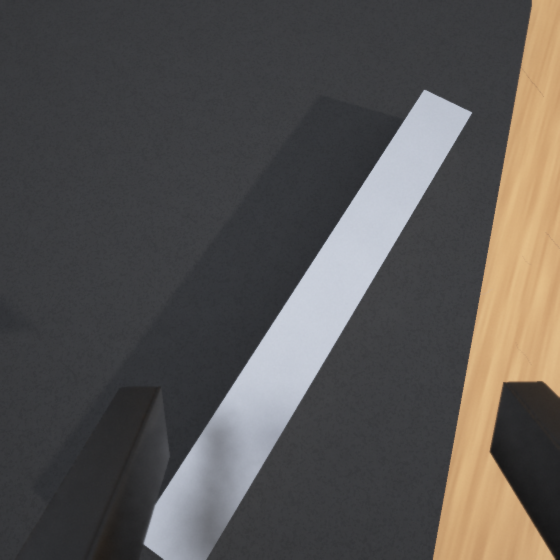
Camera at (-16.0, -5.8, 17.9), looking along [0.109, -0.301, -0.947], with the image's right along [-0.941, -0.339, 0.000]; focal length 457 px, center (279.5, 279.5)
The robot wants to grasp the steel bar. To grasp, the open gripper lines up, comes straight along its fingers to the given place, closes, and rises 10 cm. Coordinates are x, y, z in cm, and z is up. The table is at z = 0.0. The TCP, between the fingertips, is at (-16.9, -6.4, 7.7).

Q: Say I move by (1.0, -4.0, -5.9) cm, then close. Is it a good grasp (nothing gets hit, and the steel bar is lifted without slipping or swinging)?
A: No

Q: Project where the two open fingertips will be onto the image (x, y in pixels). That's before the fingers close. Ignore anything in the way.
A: (224, 308) and (418, 305)
